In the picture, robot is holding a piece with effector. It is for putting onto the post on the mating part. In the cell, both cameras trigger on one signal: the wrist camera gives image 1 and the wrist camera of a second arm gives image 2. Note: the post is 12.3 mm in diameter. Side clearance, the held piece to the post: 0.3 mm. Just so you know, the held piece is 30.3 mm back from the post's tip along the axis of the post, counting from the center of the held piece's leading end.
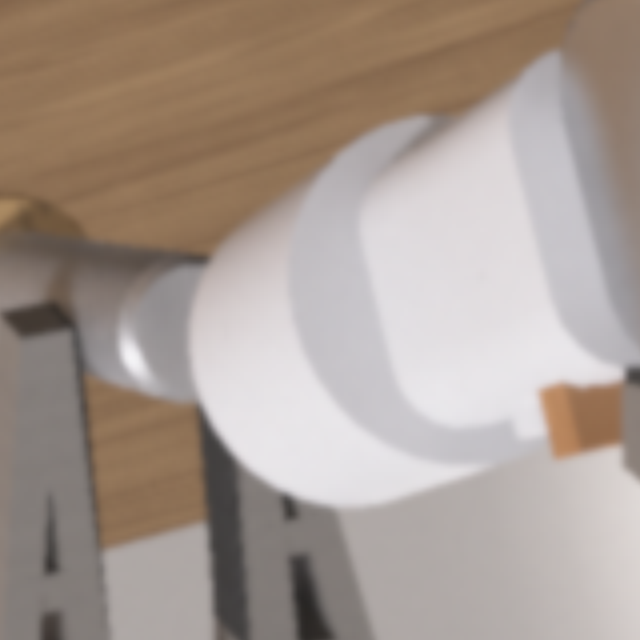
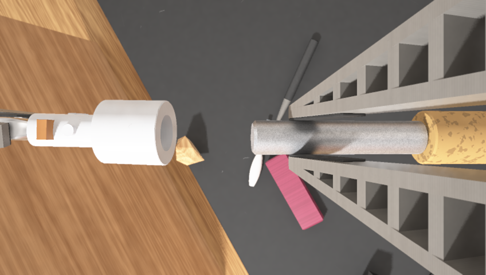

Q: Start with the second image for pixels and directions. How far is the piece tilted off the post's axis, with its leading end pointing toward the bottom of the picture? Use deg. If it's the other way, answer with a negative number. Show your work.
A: Leading end at [166, 133]
50 mm back along its center line: [38, 129]
If it were straight, that would be at [18, 132]
The difference has a component of 3.5 px toward the top of the picture
At about 2.8 px/mm, that's 3.5 / 2.8 = 1.2 mm
Its rear end leans asin(1.2 / 50) = 1° that way, so its leading end points toward the bottom of the picture
Answer: 1
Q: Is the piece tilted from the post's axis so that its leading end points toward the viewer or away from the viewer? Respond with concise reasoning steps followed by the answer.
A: If it were straight, the piece would be seen about 96° from end-on
It's seen about 110° from end-on
Its rear end leans 110 - 96 = 14° away from the viewer, so its leading end points toward the viewer
Answer: toward
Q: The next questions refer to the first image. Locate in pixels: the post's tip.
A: [194, 328]
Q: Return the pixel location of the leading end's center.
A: [342, 346]
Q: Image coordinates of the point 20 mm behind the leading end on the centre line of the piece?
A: [443, 295]
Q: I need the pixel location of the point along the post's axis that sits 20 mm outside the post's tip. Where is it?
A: [274, 345]
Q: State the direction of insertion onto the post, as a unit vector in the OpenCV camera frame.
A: [-0.33, -0.01, 0.94]
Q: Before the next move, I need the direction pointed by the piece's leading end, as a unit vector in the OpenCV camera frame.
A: [-0.31, 0.23, 0.92]
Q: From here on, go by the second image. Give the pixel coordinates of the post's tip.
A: [252, 137]
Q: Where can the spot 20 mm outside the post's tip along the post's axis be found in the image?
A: [196, 137]
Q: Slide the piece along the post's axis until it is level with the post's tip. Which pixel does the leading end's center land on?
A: [252, 133]
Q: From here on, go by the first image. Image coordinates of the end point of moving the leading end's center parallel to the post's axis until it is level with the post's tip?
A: [212, 320]
